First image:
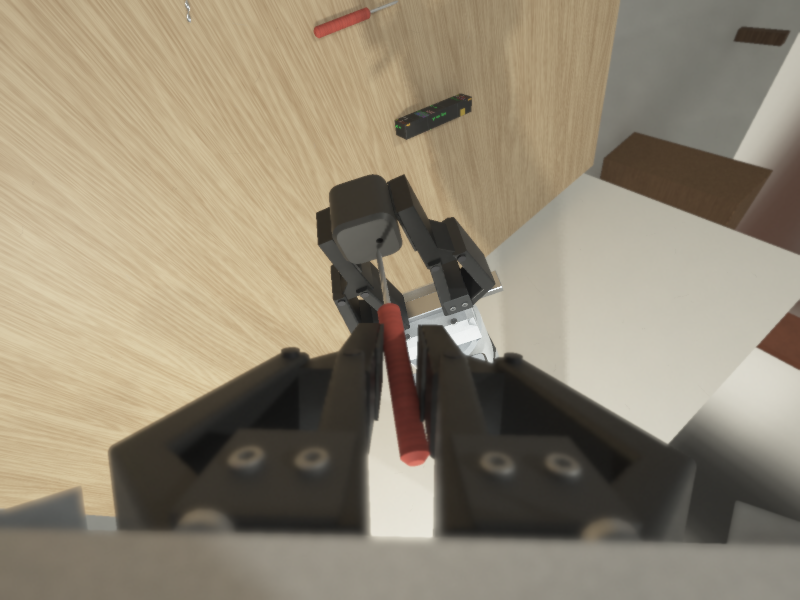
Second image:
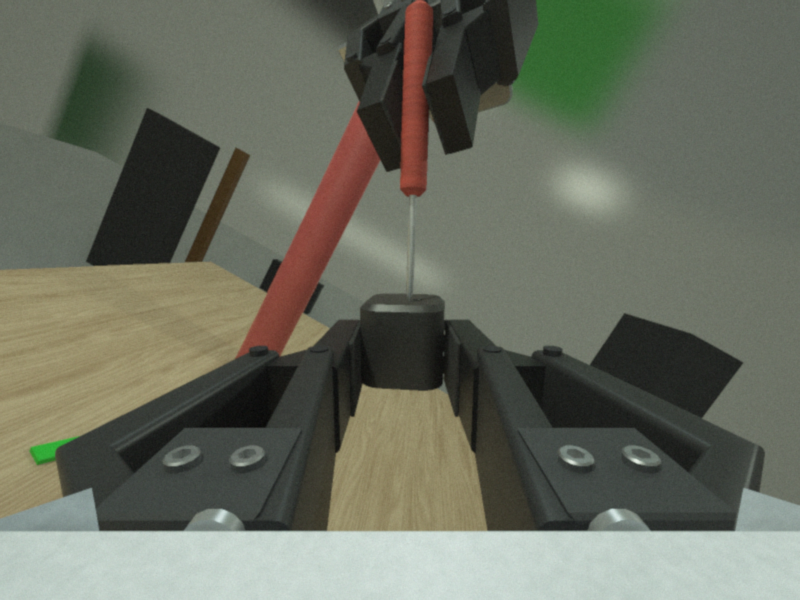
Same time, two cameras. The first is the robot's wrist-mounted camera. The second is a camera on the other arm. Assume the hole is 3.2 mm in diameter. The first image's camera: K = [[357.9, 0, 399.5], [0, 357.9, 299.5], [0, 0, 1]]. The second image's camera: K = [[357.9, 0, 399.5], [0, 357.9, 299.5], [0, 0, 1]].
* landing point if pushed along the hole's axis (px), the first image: x=377, y=249
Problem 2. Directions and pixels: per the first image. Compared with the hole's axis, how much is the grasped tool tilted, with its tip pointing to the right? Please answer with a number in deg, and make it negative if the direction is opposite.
0
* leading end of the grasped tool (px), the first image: x=377, y=249
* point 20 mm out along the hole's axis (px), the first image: x=386, y=274
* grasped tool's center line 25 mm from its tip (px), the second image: x=411, y=227
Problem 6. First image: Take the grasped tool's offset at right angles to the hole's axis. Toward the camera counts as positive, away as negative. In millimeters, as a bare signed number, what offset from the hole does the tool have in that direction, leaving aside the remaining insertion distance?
-5
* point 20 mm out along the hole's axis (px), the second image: x=418, y=242
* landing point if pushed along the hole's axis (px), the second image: x=409, y=301
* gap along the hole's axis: 0 mm
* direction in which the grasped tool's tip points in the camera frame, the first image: [-0.16, -0.74, 0.65]
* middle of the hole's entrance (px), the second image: x=417, y=299
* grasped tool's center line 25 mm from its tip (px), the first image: x=384, y=287
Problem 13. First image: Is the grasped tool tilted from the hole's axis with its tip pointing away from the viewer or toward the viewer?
away
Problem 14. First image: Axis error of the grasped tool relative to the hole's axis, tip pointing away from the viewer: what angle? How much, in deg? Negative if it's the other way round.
6
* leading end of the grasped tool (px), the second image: x=409, y=301
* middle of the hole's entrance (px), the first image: x=379, y=240
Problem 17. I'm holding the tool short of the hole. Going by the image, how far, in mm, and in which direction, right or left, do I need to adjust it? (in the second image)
3 mm, right
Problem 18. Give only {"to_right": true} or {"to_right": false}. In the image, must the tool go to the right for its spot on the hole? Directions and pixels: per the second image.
{"to_right": true}
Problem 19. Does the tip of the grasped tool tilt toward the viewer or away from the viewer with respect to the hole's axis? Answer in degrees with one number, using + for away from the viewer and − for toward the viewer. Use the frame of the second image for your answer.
-6
